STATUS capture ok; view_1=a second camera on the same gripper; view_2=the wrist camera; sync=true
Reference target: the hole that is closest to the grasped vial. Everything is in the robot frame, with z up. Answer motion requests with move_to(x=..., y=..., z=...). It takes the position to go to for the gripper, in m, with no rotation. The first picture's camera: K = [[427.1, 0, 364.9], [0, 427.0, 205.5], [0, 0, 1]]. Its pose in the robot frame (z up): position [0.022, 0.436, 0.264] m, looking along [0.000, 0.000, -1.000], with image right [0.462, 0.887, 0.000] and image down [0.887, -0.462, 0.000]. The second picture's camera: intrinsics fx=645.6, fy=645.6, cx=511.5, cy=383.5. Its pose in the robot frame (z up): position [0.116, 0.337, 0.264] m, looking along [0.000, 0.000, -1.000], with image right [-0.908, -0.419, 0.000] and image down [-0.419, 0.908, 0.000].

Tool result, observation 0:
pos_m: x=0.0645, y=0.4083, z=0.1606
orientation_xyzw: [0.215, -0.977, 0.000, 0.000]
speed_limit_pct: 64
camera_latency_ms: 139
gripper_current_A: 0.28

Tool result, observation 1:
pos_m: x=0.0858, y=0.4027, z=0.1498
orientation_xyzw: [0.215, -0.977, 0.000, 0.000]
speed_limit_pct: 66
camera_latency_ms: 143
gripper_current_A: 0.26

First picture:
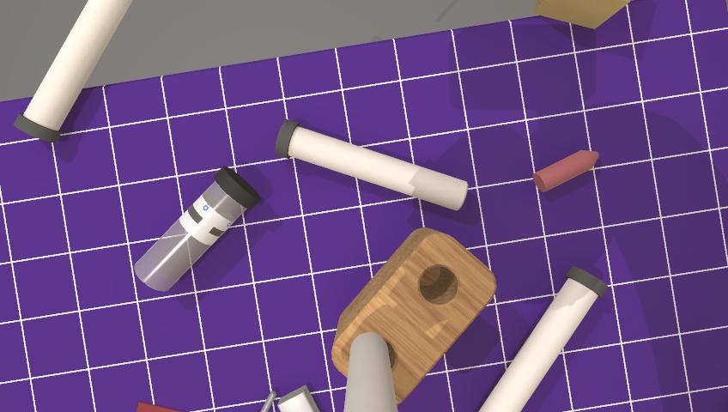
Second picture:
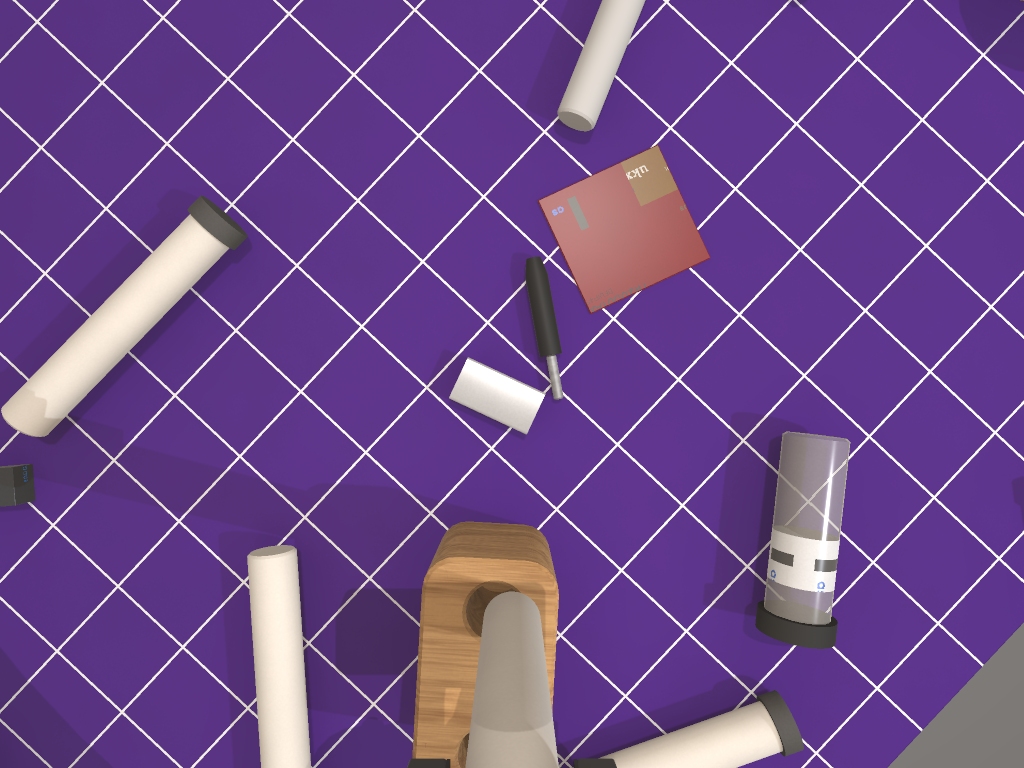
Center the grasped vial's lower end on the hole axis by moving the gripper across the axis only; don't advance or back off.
move_to(x=0.0913, y=0.4039, z=0.1498)
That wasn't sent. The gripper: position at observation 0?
x=0.0645, y=0.4083, z=0.1606
